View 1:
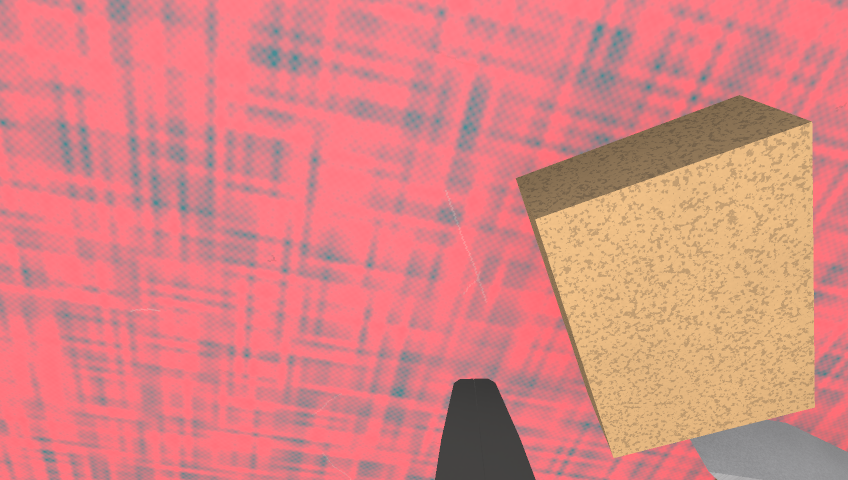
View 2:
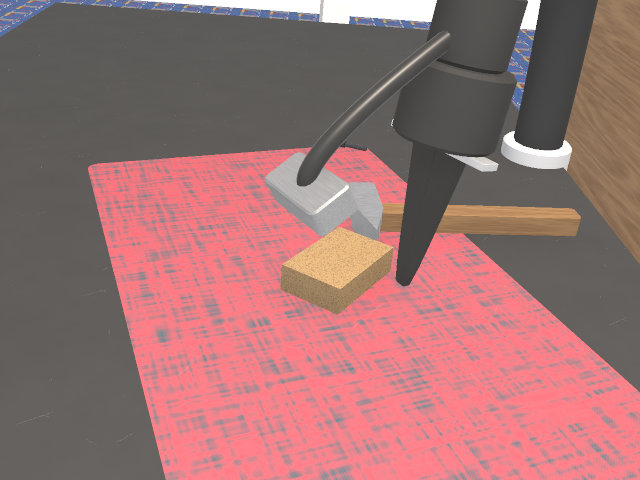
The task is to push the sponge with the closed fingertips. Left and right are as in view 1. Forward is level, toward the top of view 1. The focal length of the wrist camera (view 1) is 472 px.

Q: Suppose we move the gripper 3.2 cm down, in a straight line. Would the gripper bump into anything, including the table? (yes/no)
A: yes
